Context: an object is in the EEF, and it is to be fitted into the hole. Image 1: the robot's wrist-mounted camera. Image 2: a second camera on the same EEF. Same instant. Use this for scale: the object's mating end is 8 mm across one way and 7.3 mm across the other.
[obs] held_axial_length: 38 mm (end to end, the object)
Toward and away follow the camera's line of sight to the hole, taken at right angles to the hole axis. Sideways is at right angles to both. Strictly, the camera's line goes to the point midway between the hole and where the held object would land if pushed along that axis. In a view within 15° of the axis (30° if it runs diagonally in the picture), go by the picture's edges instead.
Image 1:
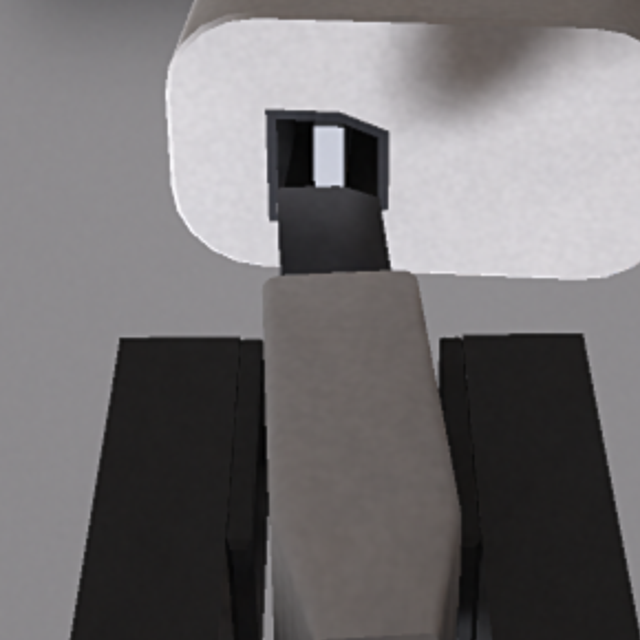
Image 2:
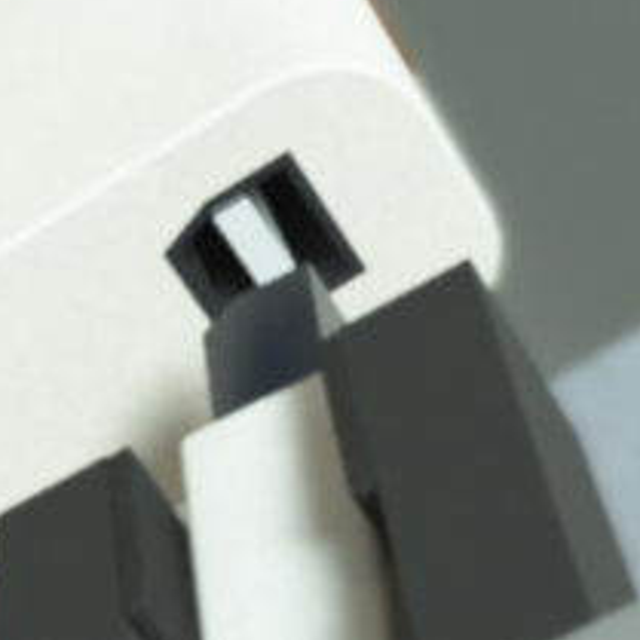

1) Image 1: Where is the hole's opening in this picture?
(327, 168)
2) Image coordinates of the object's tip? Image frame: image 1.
(328, 231)
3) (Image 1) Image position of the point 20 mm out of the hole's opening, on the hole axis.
(301, 334)
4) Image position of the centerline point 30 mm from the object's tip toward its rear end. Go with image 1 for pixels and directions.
(362, 557)
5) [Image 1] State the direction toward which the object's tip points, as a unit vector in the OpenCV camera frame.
[-0.06, -0.42, 0.91]
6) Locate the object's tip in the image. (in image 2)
(282, 337)
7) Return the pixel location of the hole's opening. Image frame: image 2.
(259, 253)
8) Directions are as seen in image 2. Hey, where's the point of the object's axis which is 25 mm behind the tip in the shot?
(331, 631)
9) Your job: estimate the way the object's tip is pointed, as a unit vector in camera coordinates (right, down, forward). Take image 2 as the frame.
[0.01, -0.66, 0.75]
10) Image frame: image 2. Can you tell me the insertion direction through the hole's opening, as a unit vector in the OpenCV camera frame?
[-0.12, -0.60, 0.79]
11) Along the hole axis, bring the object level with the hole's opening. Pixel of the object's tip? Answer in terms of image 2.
(248, 261)
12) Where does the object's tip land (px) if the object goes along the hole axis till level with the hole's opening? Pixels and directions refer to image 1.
(338, 167)
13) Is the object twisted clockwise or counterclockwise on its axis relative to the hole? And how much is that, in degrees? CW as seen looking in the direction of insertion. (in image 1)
0°
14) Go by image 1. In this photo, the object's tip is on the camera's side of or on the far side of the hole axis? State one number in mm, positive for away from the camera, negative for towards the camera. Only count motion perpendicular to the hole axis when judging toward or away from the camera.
0
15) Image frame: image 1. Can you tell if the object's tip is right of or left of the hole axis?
Right
